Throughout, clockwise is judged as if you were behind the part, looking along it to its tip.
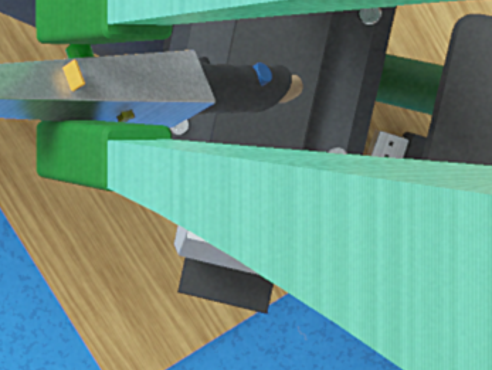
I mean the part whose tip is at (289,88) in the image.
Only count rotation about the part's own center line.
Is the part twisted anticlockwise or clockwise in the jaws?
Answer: Anticlockwise
